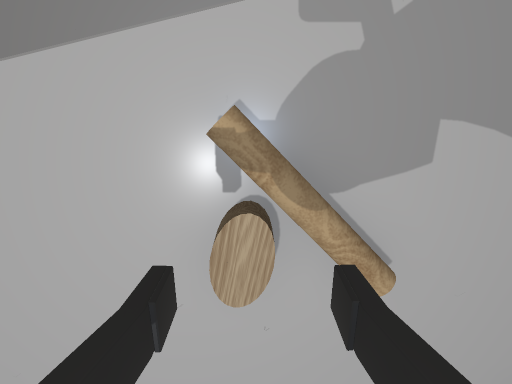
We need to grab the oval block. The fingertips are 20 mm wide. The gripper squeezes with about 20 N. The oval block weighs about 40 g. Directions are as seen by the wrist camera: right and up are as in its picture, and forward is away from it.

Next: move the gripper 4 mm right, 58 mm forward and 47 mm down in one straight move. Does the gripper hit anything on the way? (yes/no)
no

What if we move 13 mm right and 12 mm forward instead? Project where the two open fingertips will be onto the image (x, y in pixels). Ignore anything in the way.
(213, 278) and (354, 277)
